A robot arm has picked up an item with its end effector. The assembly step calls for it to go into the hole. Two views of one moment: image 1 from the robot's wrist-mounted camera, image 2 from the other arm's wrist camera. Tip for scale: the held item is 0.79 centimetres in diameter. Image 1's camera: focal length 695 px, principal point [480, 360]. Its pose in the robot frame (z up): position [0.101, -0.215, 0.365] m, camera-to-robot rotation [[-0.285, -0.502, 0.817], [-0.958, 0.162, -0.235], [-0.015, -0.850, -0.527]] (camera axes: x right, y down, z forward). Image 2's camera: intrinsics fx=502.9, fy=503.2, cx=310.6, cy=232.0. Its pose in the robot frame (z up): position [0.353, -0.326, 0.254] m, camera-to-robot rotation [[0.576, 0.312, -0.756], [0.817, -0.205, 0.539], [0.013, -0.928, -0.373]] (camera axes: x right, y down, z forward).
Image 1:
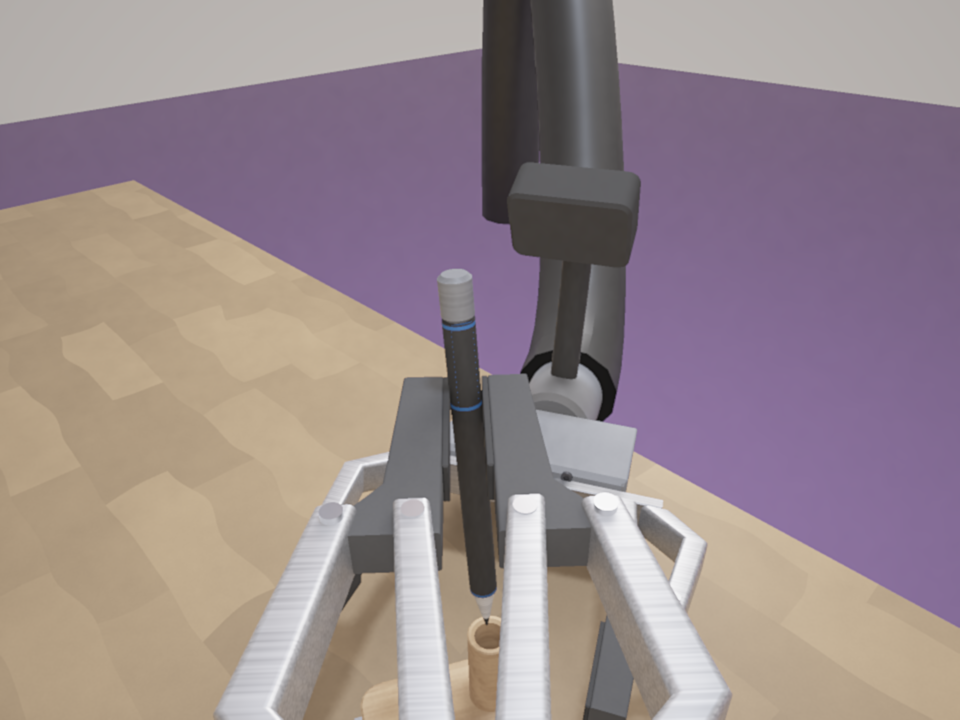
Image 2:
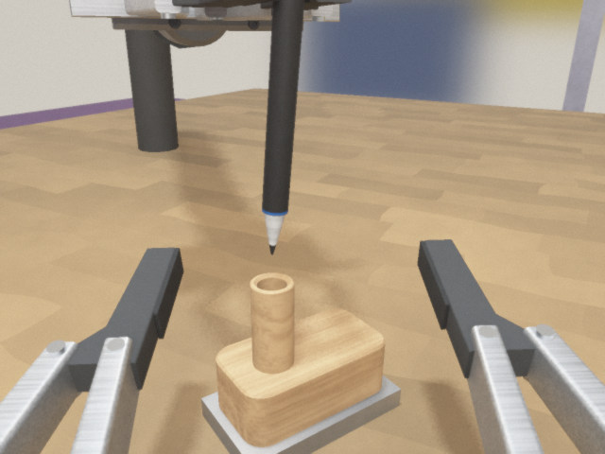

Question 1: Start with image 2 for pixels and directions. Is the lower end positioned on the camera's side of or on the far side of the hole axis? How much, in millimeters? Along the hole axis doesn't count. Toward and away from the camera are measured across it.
2.9 mm to the far side
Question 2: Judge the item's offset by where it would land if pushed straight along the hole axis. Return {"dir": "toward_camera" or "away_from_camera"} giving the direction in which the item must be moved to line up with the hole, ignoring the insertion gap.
{"dir": "toward_camera"}
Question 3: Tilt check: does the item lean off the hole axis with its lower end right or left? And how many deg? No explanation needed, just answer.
4 degrees left
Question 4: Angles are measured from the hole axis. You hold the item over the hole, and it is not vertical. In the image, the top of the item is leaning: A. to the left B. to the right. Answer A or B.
B
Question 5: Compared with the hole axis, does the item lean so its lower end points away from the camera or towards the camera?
away
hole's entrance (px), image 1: [489, 634]
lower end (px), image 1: [486, 624]
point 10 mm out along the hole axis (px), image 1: [489, 612]
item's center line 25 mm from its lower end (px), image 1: [480, 560]
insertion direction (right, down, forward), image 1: [0.01, 0.85, 0.53]
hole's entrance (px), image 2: [272, 282]
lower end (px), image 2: [272, 254]
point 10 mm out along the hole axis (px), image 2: [271, 252]
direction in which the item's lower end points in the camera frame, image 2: [-0.09, 0.90, 0.42]
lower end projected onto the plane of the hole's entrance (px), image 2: [272, 277]
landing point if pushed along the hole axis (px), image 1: [487, 641]
